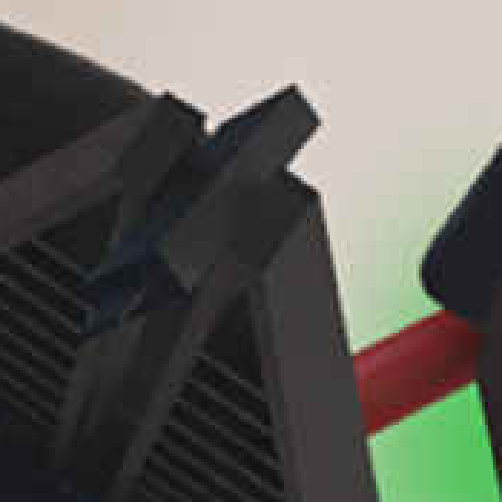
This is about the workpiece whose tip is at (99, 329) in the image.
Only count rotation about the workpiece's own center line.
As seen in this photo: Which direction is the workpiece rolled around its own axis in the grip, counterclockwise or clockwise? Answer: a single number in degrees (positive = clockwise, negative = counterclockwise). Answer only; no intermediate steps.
25.2
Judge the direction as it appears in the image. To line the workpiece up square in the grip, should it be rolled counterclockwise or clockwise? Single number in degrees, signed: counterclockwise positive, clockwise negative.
25.2
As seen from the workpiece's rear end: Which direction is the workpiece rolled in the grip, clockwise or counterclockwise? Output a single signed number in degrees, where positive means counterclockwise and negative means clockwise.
25.2
